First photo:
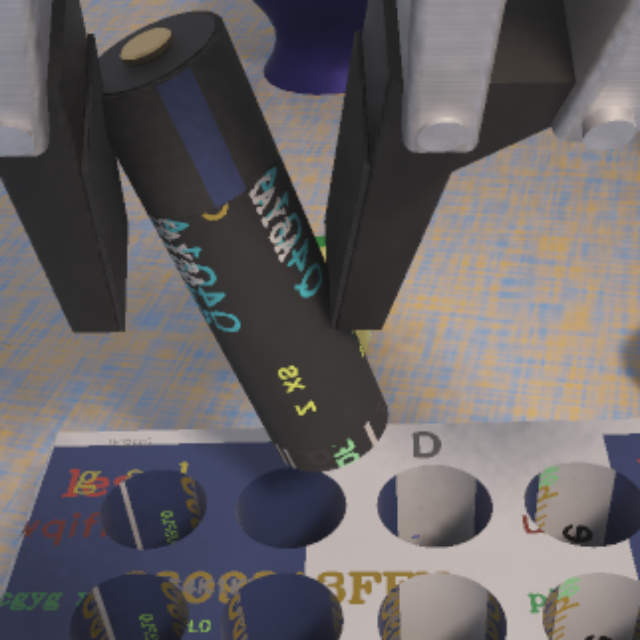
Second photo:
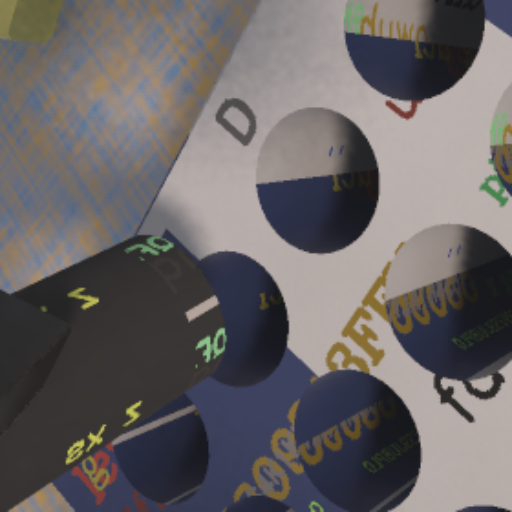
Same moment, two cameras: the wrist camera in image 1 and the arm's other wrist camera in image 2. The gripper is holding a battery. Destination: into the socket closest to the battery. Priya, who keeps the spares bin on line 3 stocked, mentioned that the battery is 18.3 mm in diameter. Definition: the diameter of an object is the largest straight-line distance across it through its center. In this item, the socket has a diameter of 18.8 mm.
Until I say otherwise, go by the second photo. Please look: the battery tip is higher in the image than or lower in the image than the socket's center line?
Higher

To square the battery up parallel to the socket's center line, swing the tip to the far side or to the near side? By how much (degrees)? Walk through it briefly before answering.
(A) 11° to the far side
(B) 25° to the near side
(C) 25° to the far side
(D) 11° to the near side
If it were straight, the battery would be seen about 43° from end-on
It's seen about 54° from end-on
Its tail end leans 54 - 43 = 11° to the far side, so its tip points to the near side
Answer: A

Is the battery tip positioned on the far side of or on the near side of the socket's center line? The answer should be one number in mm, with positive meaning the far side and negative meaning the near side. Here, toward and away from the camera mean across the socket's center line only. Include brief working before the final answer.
The second photo: tip at (168, 307), socket at (231, 319)
The first photo: tip at (331, 428), socket at (290, 506)
Let g be the gap along the axis, d the offset away from the second photo's camera, and s the offset downward in the second photo
s ≈ -3.6 mm
In the second photo it looks 6.5 mm out along the axis: 0.64 g + 0.77 d + 0.02 s = 6.5
In the first photo it looks 7.8 mm across the axis (right is positive): -0.71 d - 0.7 s = 7.8
Solving: g = 19.2 mm, d = -7.4 mm
Answer: -7.4
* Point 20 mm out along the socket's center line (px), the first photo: (279, 418)
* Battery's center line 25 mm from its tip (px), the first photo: (274, 309)
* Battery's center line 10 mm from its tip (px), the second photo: (100, 346)
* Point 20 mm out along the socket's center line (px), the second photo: (125, 353)
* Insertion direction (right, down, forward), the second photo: [0.49, -0.07, 0.87]
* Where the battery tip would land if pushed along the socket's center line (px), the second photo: (266, 280)
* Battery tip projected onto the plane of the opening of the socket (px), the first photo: (338, 511)
